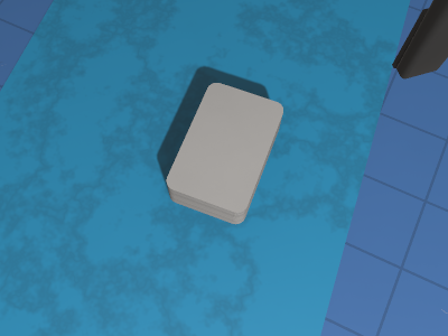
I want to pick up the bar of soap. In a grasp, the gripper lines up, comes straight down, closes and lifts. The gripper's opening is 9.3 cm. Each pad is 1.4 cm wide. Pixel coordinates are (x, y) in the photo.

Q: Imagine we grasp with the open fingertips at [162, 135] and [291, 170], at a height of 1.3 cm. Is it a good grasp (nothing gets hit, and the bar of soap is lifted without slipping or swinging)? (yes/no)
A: yes
